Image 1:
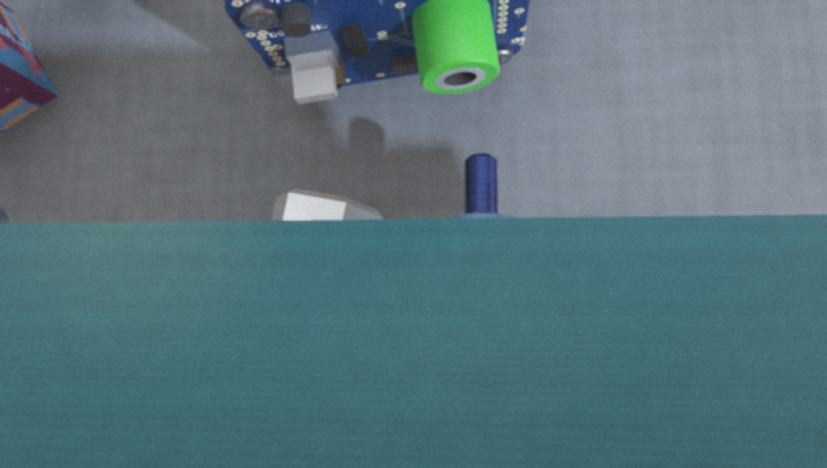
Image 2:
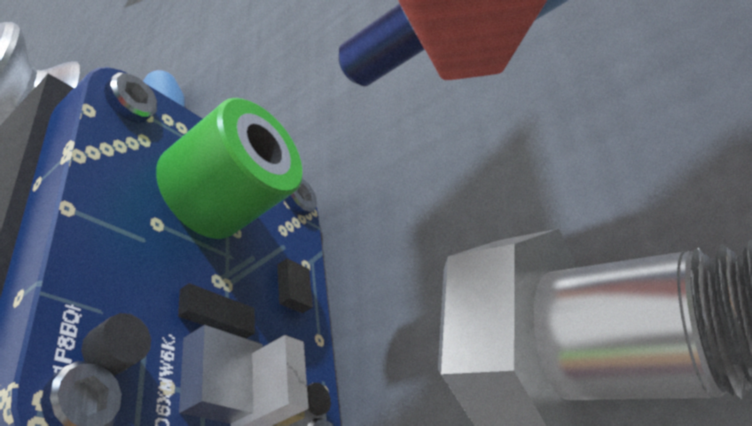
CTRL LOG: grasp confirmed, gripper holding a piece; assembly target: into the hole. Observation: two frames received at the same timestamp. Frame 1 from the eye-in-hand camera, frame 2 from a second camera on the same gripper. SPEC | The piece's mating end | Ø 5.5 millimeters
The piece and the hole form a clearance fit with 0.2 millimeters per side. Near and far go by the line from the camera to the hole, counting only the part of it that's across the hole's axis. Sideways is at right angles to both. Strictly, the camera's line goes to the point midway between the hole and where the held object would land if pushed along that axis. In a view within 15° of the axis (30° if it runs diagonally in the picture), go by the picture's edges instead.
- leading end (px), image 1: (480, 156)
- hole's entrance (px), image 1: (460, 78)
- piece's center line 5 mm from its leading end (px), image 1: (481, 185)
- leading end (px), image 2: (349, 68)
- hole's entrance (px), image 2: (264, 143)
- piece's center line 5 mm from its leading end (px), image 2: (383, 45)
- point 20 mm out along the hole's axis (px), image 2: (391, 46)
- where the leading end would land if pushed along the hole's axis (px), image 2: (264, 135)
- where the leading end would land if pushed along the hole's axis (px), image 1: (469, 77)
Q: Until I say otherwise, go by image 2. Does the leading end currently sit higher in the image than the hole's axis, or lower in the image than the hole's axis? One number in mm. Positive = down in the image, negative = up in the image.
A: -0.9
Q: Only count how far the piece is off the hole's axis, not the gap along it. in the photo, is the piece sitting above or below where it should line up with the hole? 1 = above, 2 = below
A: 1
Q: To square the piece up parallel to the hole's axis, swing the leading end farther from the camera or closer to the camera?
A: closer
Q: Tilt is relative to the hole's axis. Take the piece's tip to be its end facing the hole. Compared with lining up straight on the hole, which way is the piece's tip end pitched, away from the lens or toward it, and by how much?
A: Away from the lens, 7°
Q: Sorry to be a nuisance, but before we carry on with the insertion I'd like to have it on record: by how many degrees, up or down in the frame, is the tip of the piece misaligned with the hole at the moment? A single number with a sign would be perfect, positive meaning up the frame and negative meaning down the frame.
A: +4°
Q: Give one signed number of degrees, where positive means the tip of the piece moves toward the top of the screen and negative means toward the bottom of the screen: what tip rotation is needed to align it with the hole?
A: -4
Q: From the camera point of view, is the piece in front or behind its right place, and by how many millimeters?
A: Behind, 1.3 mm
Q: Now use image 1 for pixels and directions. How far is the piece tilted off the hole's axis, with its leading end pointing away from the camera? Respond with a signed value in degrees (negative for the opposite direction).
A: 1
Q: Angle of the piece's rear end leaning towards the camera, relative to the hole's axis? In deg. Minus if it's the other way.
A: 1
